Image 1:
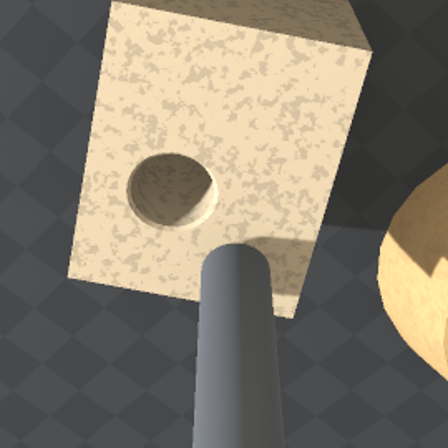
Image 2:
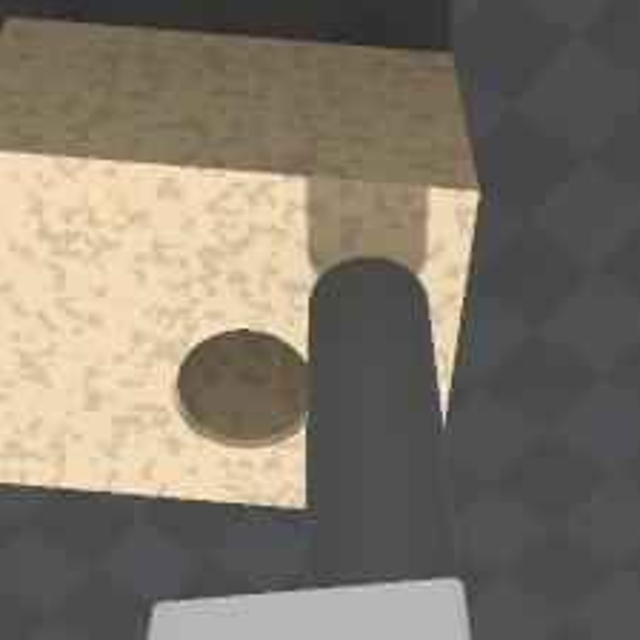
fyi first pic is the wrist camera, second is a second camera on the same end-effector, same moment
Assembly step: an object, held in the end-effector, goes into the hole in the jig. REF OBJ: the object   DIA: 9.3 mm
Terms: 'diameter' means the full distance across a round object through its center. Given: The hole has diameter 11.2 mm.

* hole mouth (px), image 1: x=172, y=192
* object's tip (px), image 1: x=235, y=272
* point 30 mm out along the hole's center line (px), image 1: x=152, y=356
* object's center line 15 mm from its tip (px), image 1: x=237, y=351
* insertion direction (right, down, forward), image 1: [0.04, -0.37, 0.93]
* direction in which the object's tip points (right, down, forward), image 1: [0.04, -0.37, 0.93]
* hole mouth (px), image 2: x=244, y=389
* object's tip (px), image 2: x=368, y=307
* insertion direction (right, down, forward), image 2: [0.04, -0.37, 0.93]
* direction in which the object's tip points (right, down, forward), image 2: [0.04, -0.37, 0.93]
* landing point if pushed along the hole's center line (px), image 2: x=367, y=291
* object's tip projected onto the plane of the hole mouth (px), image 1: x=235, y=262
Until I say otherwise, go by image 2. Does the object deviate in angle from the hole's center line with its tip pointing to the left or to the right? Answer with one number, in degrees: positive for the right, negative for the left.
0
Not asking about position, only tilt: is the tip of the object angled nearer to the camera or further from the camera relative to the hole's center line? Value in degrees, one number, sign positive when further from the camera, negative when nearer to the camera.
0
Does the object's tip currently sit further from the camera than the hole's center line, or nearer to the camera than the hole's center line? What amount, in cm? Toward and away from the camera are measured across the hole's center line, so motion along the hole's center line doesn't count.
0.99 cm nearer
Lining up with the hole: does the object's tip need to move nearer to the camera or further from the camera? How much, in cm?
0.99 cm further
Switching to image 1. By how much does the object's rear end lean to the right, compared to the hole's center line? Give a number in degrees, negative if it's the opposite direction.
0
